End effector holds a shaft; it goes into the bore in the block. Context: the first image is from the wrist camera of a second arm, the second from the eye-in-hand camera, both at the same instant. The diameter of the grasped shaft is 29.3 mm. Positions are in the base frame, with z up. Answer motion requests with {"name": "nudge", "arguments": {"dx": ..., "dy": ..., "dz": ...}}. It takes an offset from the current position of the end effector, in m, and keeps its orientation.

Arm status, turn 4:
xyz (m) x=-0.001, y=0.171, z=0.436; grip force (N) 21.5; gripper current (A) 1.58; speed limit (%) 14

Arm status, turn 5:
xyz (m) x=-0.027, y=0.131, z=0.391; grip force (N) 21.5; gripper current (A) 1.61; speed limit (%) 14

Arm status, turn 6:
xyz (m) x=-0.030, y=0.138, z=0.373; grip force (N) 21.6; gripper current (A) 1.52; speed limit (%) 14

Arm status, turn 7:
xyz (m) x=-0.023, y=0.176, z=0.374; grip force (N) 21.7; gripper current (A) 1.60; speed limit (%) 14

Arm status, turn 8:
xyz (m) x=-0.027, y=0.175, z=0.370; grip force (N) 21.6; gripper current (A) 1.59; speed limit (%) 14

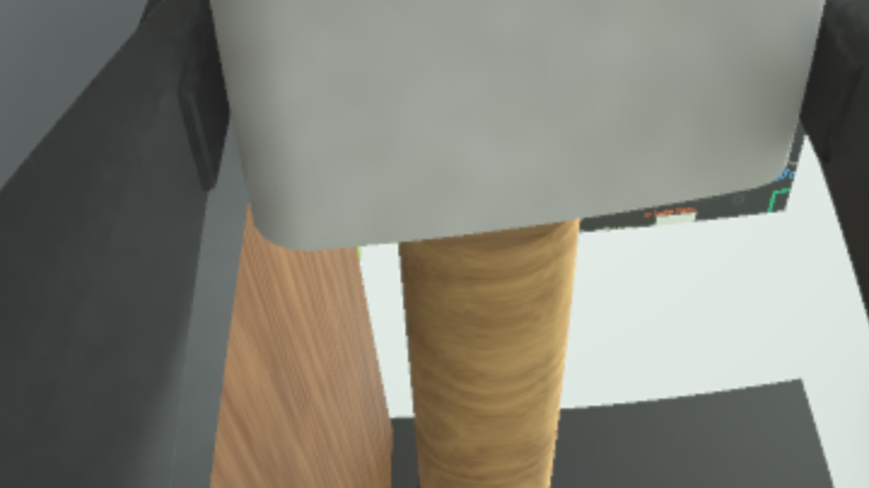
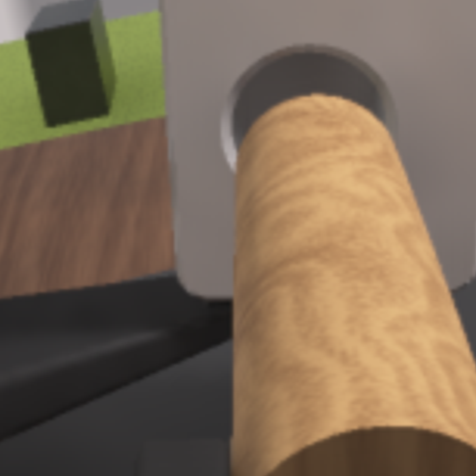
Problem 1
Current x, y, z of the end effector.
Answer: x=-0.027, y=0.175, z=0.370
